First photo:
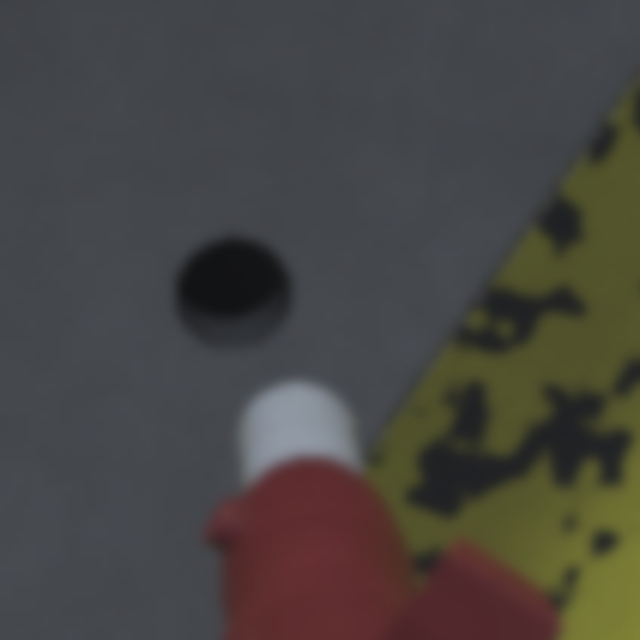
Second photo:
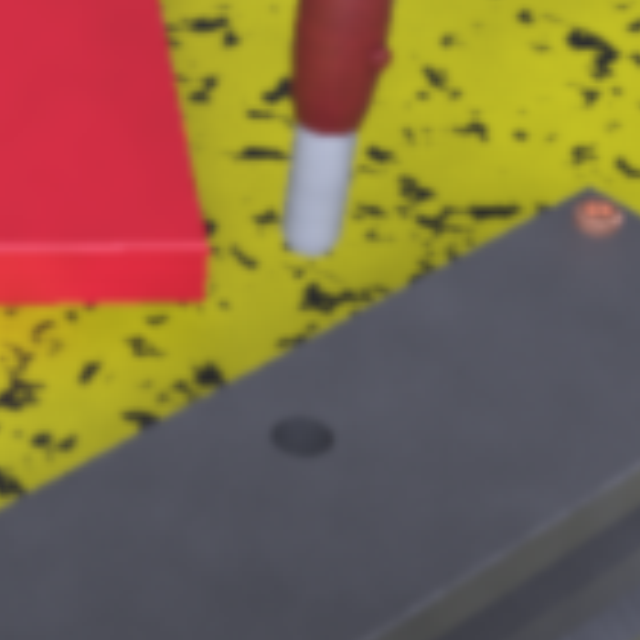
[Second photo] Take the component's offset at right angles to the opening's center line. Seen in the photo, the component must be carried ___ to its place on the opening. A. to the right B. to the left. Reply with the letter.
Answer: A
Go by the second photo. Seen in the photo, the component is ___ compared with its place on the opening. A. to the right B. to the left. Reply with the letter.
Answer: B
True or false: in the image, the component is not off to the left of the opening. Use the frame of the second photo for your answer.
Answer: False
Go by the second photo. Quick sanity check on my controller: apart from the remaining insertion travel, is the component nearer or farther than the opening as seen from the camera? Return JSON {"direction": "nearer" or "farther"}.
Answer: {"direction": "farther"}
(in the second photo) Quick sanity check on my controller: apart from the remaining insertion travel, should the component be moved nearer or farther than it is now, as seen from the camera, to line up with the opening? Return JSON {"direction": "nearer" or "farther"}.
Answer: {"direction": "nearer"}
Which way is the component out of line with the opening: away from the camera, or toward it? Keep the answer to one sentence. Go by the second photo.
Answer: It is out of line away from the camera.
